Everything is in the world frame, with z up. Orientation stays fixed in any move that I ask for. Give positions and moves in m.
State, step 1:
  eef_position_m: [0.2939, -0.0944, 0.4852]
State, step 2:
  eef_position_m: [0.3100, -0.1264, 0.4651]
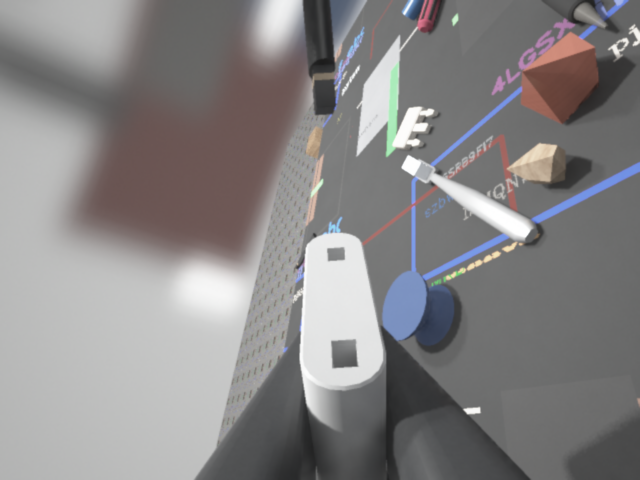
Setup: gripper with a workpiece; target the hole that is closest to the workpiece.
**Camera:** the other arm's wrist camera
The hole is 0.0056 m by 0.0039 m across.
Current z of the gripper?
0.4651

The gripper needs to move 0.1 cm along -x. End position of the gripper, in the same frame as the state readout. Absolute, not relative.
[0.3090, -0.1264, 0.4651]

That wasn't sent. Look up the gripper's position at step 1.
[0.2939, -0.0944, 0.4852]
